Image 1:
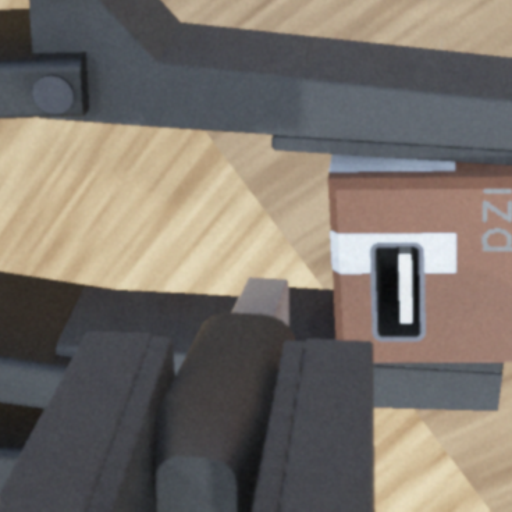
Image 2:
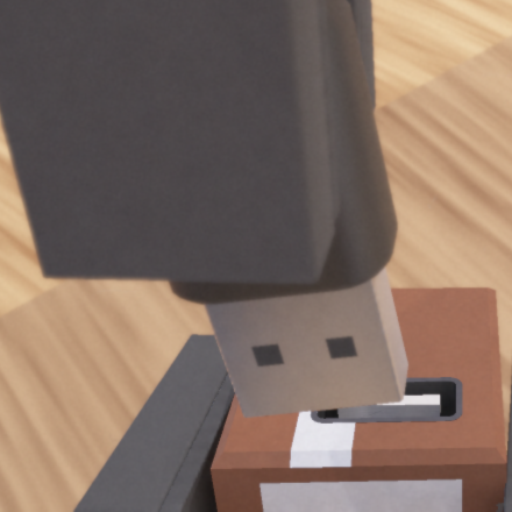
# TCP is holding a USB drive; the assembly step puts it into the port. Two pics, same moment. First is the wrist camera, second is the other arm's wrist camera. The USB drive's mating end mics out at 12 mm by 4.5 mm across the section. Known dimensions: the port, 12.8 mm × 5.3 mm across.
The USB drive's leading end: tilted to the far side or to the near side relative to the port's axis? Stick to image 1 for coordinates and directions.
Far side

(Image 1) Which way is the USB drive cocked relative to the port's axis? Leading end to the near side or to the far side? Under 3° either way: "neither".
Far side

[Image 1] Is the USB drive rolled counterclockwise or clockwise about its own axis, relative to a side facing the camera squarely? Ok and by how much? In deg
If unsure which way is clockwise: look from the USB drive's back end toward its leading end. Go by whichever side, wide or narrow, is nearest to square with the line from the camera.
19° counterclockwise

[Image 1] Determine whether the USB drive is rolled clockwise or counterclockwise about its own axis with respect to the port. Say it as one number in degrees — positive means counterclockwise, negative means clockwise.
-3

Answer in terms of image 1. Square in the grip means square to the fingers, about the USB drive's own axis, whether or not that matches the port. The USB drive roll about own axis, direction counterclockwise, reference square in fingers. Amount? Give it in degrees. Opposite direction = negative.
0

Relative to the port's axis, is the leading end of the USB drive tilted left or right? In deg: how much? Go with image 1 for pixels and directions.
3° right

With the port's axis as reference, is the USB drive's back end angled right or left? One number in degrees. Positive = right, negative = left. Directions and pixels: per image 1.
-3
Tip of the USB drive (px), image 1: [268, 327]
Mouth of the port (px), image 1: [398, 292]
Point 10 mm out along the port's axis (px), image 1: [396, 340]
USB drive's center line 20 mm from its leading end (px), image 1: [232, 421]
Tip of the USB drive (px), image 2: [328, 391]
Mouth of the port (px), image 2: [388, 399]
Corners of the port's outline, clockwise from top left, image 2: [323, 383], [456, 381], [456, 416], [316, 419]
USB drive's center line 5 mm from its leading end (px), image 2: [312, 339]
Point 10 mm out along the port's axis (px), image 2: [383, 310]
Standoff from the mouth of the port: 12 mm
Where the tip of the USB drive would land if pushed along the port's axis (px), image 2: [338, 509]
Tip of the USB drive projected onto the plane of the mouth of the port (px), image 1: [280, 271]
